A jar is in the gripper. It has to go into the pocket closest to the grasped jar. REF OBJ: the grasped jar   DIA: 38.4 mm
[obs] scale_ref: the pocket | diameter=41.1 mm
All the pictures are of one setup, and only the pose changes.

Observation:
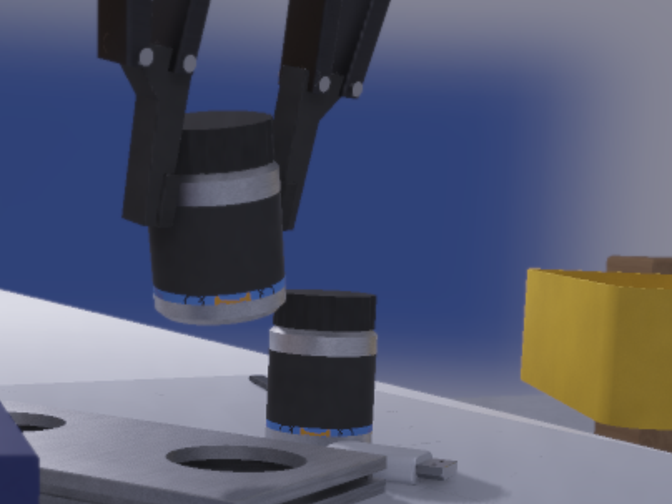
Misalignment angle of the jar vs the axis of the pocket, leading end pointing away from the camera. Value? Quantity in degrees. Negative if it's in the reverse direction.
12
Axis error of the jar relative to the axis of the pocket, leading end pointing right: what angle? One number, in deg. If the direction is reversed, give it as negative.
6
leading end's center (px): [221, 307]
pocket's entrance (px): [236, 458]

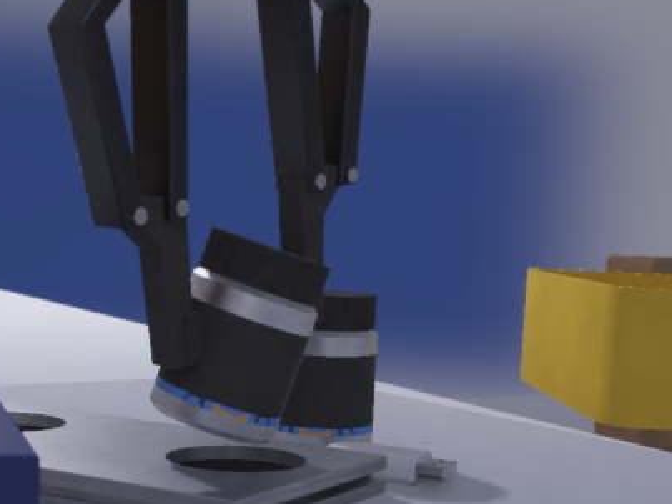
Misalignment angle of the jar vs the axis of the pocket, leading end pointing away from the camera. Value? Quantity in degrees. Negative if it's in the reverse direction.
0
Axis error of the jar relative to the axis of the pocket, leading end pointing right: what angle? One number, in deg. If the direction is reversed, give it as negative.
-17
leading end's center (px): [209, 423]
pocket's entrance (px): [236, 458]
